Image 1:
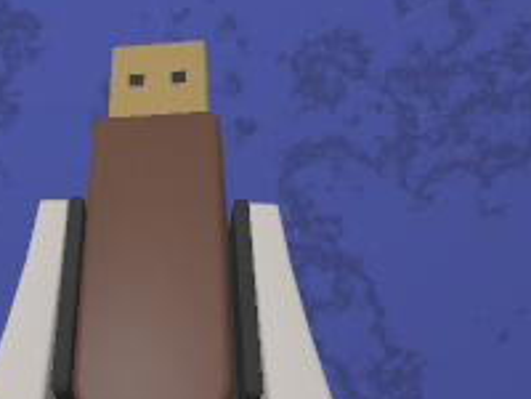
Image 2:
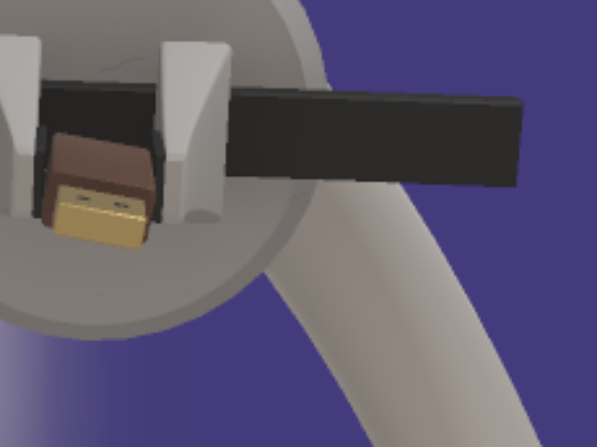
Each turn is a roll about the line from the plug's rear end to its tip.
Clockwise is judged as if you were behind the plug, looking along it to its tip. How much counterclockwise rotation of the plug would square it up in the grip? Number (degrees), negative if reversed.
-8
